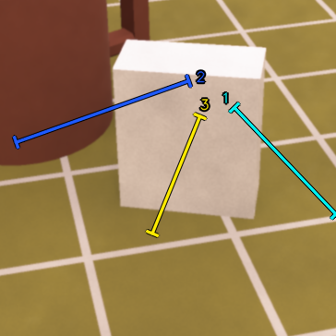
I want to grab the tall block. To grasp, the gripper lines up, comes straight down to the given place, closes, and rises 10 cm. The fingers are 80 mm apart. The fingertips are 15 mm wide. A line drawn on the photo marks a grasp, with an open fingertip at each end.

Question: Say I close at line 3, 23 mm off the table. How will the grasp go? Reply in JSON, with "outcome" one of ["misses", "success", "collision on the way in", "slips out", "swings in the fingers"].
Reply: {"outcome": "success"}
